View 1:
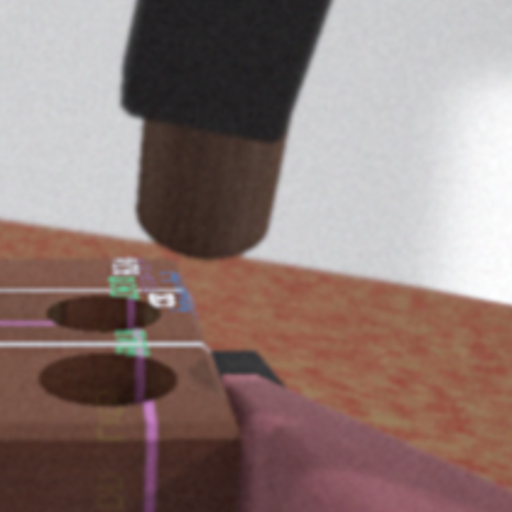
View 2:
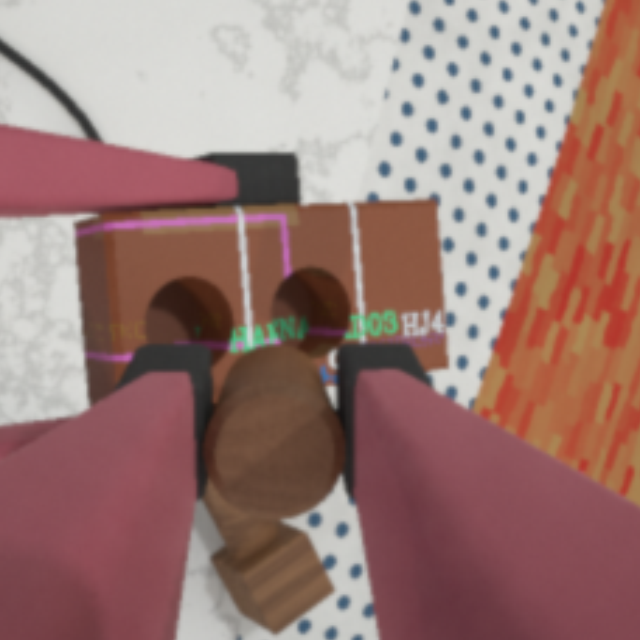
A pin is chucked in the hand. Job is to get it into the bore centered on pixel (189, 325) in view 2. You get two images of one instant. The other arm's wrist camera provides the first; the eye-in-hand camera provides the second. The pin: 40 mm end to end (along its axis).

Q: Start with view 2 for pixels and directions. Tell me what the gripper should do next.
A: Swing the pin's rear end 7° toward the top of the picture and 27° away from the viewer, pivoting on its leading end. Shift the pin 8.4 mm toward the top of the picture and 7.0 mm toward the viewer. Then guide it straight in.
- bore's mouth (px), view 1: [108, 377]
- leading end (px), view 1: [201, 222]
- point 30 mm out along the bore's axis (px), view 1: [110, 76]
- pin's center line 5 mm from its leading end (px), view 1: [207, 183]
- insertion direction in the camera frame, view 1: [0.00, 0.96, 0.29]
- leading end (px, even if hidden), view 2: [274, 394]
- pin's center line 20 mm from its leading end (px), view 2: [274, 419]
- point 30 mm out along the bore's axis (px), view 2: [287, 328]
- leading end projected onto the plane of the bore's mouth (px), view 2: [227, 386]
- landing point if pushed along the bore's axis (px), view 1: [196, 358]
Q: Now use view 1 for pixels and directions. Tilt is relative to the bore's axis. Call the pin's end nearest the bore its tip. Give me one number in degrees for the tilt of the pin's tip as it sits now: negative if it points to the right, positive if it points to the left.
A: +4°
